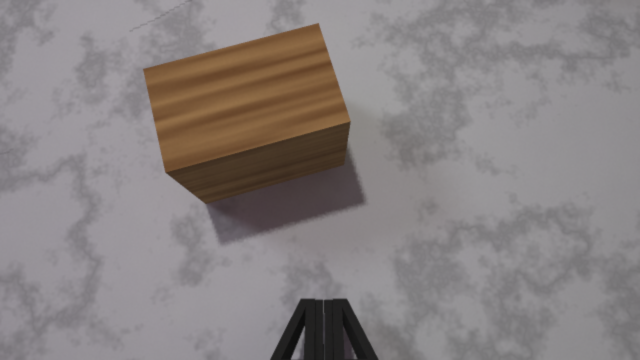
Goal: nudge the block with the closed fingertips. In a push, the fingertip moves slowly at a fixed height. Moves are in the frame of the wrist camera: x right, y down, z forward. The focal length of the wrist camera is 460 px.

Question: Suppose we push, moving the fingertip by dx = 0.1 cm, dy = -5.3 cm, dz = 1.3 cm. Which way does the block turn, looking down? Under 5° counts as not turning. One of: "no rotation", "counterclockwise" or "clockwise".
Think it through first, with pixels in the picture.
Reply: The push goes from (323, 305) to (325, 137).
In the picture, it goes mostly up.
The center of mass is at (256, 123). Projected to the push's height, it's at (260, 134).
The push's line passes right of the center of mass.
Pushing up, right of the center of mass, turns it counterclockwise.
Answer: counterclockwise

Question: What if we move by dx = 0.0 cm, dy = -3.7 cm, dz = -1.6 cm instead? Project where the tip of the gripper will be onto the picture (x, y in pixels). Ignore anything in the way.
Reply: (324, 187)
